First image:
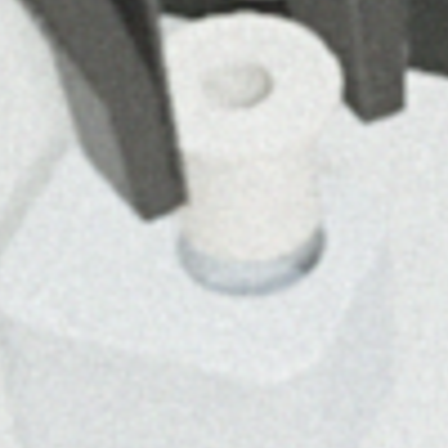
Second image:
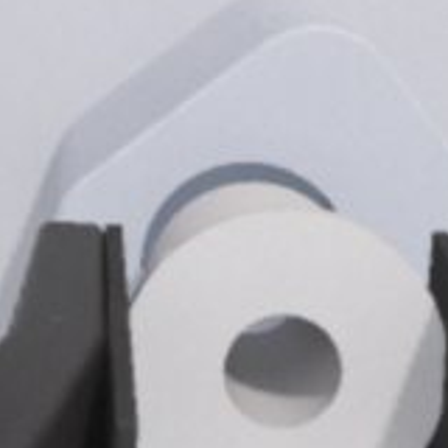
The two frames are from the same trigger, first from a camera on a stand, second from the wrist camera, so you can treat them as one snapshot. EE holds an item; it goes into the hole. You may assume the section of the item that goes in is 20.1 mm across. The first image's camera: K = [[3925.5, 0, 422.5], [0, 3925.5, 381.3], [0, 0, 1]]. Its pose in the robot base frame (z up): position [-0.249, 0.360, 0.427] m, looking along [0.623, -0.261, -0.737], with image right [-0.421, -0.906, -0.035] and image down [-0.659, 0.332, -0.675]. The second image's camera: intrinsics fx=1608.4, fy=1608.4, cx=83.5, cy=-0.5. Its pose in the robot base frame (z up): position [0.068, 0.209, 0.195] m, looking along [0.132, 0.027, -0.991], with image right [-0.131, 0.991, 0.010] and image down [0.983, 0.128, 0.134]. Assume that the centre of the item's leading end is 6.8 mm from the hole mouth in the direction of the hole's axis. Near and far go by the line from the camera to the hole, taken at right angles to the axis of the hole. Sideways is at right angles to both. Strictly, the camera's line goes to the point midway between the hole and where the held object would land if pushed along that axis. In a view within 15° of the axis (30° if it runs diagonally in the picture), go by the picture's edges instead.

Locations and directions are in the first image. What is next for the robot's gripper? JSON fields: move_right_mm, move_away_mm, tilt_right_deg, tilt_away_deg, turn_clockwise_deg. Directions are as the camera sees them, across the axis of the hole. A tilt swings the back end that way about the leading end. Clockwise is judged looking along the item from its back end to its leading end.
{"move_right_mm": -0.3, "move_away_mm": 0.0, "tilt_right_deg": 0, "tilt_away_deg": 0, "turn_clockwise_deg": 0}

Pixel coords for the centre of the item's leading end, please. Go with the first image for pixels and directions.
[249, 208]

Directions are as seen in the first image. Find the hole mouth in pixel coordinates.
[250, 243]

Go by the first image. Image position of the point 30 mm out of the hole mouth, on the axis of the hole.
[235, 85]

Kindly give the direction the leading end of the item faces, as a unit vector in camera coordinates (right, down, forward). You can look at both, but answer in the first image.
[0.03, 0.67, 0.74]

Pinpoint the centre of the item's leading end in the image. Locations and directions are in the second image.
[250, 284]

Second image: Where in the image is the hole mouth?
[245, 264]

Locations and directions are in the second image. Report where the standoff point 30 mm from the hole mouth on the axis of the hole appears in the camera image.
[285, 373]

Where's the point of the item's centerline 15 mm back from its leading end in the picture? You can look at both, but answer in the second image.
[270, 337]

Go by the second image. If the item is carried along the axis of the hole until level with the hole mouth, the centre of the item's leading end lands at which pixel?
[243, 263]

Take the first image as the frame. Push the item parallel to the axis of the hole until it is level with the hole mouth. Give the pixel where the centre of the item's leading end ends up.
[253, 242]

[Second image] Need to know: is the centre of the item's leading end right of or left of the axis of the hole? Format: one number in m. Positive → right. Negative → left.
-0.0002

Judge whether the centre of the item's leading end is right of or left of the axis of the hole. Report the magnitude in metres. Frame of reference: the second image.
0.0002 m left
